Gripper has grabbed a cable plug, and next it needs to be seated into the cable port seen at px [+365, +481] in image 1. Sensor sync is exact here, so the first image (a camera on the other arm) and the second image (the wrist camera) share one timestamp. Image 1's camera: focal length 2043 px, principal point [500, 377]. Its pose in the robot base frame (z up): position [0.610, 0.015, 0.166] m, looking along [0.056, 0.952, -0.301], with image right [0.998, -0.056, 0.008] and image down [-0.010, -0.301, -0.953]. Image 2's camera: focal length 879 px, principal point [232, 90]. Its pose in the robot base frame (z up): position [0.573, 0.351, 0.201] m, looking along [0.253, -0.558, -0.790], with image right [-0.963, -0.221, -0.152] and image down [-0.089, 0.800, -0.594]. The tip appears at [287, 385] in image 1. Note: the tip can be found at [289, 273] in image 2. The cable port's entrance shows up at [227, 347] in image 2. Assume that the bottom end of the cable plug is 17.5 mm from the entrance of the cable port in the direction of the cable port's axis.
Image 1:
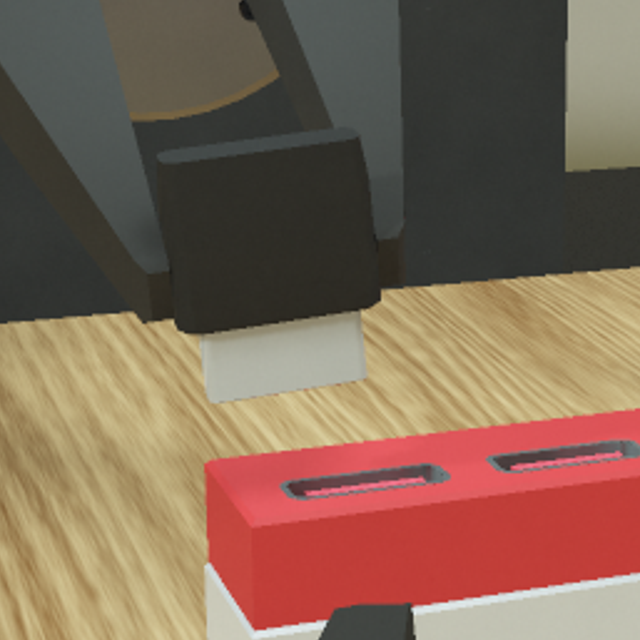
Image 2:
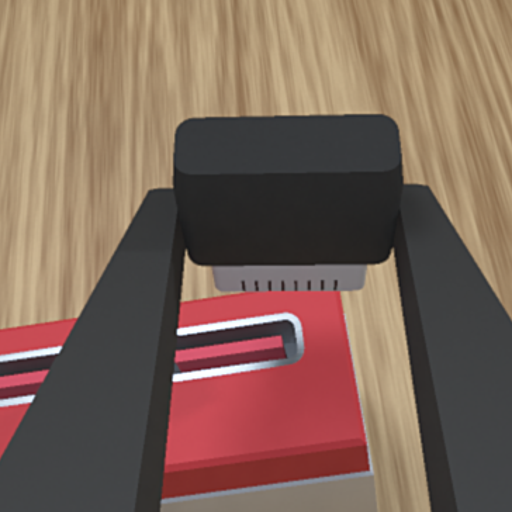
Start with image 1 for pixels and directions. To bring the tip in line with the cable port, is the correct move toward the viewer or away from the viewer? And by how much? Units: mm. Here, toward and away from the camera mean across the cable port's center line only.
7 mm away
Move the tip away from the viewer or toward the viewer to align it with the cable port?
Away
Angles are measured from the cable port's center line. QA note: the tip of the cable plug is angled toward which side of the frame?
Right
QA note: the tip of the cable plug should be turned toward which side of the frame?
Left
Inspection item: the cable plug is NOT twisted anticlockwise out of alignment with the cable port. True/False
True
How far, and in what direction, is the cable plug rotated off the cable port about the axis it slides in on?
6 degrees clockwise
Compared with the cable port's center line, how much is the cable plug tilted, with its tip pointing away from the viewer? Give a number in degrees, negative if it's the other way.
2
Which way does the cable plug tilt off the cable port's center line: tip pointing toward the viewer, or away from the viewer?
Away
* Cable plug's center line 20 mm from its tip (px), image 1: [271, 252]
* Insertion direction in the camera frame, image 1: [-0.01, 0.95, 0.30]
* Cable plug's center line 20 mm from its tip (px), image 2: [287, 207]
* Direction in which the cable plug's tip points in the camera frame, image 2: [0.06, 0.61, 0.79]
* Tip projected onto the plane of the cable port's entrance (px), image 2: [299, 317]
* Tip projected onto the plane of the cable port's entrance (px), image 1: [289, 499]
